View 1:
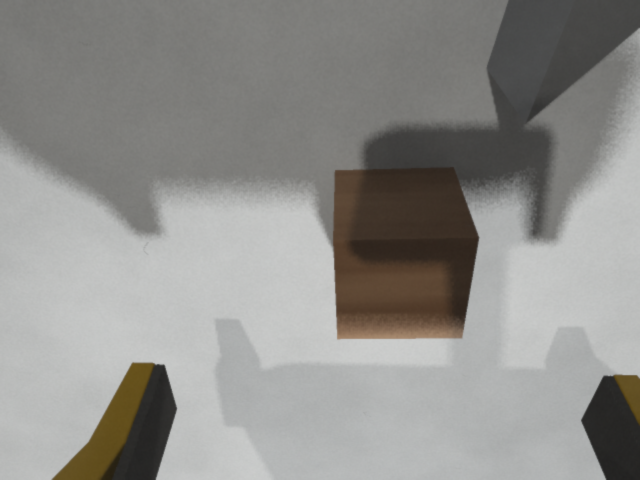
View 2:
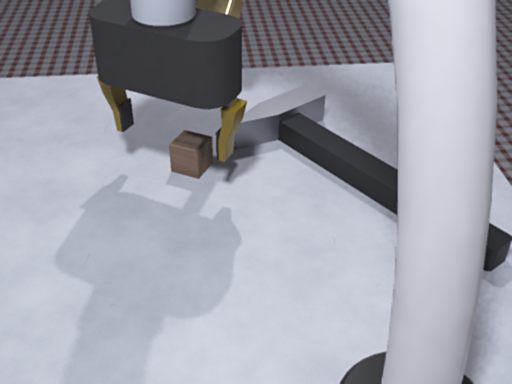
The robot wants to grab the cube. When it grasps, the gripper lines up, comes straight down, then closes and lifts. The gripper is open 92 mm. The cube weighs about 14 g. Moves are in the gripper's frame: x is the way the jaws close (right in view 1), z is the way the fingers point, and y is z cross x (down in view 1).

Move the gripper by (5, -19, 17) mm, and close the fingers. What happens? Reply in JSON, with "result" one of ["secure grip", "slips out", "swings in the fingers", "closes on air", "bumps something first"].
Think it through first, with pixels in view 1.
Open fingertips: (198, 270) and (609, 278)
Their height above the table: 21 mm
Way in: clear.
The fingers overlap it by 7 mm from their tips.
Width at the pads: 28 mm
Once gripped, the pads press on it head-on.
Weight: about 14 g
Center of mass: (396, 251), 1 mm horizontally from the middle of where it's gripped
The pads can hold that.
Answer: {"result": "secure grip"}

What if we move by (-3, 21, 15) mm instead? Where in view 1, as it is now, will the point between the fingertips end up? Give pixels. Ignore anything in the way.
(358, 392)

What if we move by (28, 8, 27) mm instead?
(474, 330)

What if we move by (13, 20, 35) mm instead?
(410, 336)

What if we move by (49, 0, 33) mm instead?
(555, 294)

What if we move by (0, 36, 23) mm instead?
(366, 401)
